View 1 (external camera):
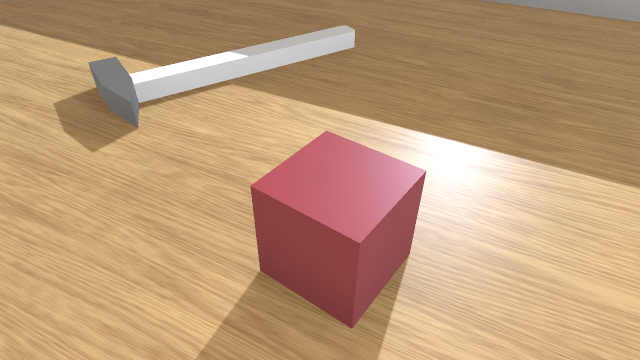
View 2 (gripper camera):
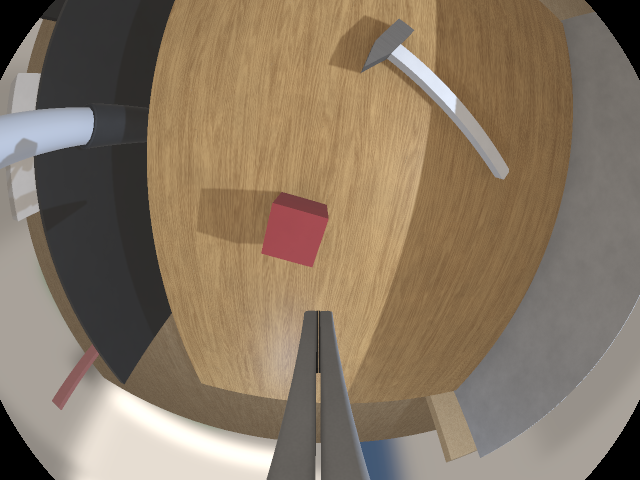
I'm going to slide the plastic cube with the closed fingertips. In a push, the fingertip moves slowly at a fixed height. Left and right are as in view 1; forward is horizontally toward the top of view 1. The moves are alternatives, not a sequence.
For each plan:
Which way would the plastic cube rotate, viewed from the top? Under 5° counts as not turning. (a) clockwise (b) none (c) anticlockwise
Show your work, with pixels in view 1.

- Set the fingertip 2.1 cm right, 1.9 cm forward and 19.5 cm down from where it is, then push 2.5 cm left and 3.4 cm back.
Center of mass: (338, 223)
Path: (362, 197) to (324, 233)
Looking along the push, its line passes 1.5 cm right of the center of mass.
Pushing on the right turns it counterclockwise.
Answer: c

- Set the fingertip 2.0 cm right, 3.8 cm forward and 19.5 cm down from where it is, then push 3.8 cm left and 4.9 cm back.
Center of mass: (338, 223)
Path: (358, 178) to (300, 228)
Looking along the push, its line passes 2.9 cm right of the center of mass.
Pushing on the right turns it counterclockwise.
Answer: c

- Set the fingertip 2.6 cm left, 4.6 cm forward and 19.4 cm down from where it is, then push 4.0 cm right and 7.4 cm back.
Center of mass: (338, 223)
Path: (293, 170) to (355, 247)
Looking along the push, its line passes 1.1 cm left of the center of mass.
Pushing on the left turns it clockwise.
Answer: a

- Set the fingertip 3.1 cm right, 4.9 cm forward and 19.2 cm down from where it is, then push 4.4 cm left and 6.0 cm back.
Center of mass: (338, 223)
Path: (373, 165) to (310, 224)
Looking along the push, its line passes 2.5 cm right of the center of mass.
Pushing on the right turns it counterclockwise.
Answer: c

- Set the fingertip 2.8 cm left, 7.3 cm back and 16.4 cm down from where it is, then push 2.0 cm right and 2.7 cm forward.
Center of mass: (338, 223)
Path: (275, 275) to (319, 232)
The line of the push goes through the center of mass.
That leaves almost no lever to turn it.
Answer: b
